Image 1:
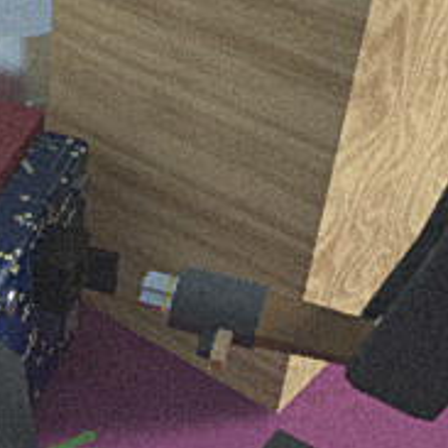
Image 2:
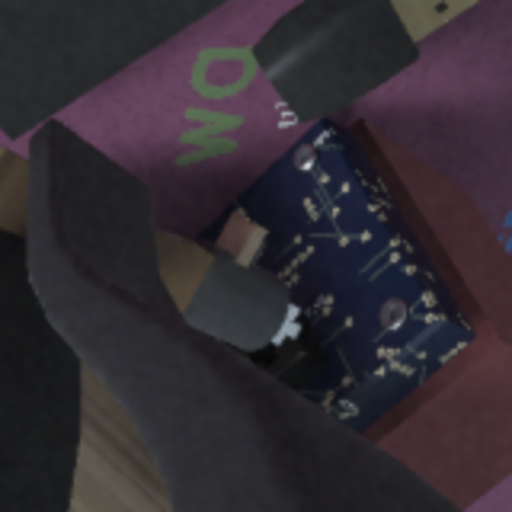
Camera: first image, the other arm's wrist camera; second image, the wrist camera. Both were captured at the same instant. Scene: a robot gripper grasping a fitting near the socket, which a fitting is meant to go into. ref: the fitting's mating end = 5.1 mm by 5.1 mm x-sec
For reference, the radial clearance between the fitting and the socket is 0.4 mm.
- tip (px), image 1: (144, 287)
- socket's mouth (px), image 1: (79, 274)
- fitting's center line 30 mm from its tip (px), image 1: (346, 340)
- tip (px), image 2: (285, 324)
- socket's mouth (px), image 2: (264, 347)
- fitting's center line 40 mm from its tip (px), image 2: (40, 206)
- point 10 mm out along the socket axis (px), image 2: (217, 326)
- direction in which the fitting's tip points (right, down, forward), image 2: [0.69, 0.40, 0.60]
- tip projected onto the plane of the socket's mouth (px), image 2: (352, 356)
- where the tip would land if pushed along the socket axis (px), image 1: (56, 264)
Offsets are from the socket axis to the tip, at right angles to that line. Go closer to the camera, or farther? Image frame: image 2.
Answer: Farther.
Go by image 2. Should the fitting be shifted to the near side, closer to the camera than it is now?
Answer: No
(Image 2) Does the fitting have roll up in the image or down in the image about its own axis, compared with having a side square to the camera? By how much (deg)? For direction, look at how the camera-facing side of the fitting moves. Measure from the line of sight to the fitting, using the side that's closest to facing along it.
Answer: Unclear from this view: somewhere between 9.0 degrees up and 20.0 degrees down. A closer look or another angle would help.
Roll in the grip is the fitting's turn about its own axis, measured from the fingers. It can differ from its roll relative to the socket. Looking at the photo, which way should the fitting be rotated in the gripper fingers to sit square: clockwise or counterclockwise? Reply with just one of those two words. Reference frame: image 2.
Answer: clockwise
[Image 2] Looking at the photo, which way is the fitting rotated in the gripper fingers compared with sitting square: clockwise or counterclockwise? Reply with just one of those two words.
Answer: counterclockwise
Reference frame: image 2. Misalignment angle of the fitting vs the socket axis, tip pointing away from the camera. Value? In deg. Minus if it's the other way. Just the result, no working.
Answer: -0.5
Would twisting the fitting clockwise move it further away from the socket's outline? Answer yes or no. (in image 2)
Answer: No
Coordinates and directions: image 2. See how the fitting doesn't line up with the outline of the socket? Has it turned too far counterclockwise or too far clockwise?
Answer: counterclockwise
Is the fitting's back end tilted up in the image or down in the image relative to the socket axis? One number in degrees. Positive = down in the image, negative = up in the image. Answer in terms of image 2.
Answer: 0.3
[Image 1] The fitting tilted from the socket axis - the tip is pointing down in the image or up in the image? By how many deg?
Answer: down, 0.1 degrees
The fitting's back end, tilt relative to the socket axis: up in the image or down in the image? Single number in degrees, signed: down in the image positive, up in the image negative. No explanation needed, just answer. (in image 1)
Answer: -0.1
